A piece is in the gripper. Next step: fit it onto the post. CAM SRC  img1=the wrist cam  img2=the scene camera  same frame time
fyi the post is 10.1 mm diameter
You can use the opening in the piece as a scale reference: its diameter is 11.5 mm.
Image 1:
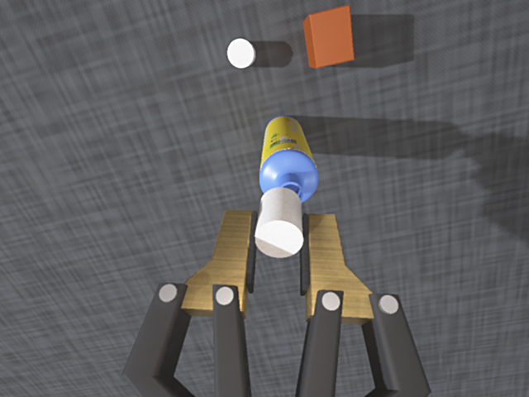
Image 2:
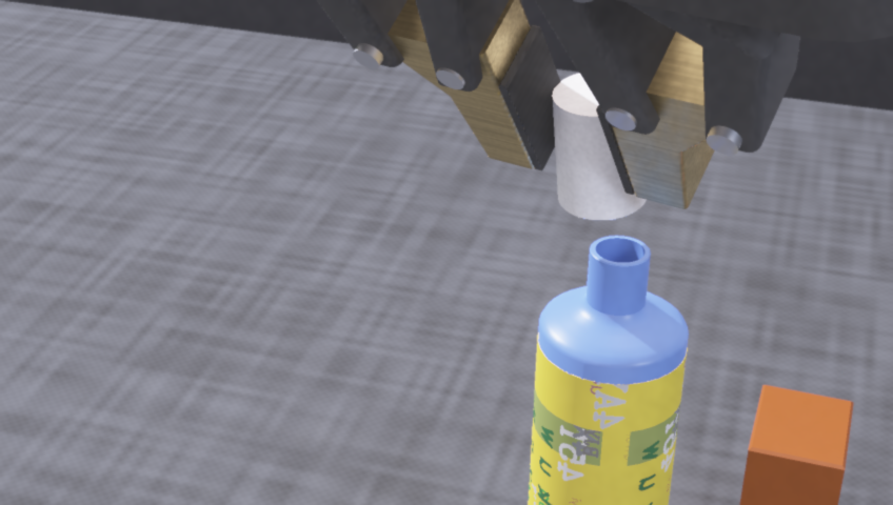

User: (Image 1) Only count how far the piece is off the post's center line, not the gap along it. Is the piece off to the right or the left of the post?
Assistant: It's off to the left.
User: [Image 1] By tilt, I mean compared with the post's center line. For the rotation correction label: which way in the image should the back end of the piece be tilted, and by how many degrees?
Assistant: Right, 3°
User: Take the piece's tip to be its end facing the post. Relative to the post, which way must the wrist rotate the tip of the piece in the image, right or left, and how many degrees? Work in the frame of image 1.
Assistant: Left, 3 degrees
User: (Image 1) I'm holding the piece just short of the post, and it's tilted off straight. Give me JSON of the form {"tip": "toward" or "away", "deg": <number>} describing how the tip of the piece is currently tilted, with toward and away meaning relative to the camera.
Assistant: {"tip": "toward", "deg": 7}
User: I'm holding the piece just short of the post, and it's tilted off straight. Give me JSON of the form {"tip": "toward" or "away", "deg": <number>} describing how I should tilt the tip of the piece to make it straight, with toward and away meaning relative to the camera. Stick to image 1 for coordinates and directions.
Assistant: {"tip": "away", "deg": 7}
